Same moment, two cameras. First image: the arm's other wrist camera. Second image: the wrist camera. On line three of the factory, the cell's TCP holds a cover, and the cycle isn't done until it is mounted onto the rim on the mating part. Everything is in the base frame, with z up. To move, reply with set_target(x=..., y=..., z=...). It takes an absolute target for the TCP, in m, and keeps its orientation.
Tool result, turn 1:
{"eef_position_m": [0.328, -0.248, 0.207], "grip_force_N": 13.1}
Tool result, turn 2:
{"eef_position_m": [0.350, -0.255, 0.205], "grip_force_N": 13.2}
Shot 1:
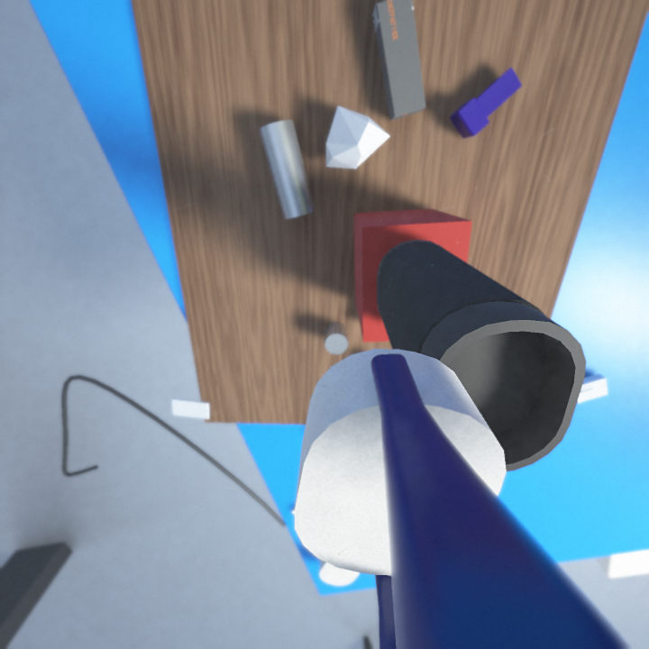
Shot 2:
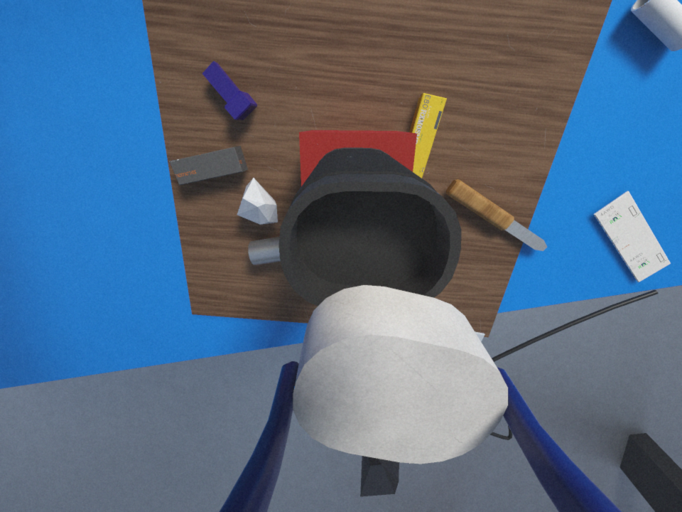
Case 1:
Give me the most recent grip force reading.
13.2 N

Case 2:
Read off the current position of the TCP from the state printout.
[0.350, -0.255, 0.205]
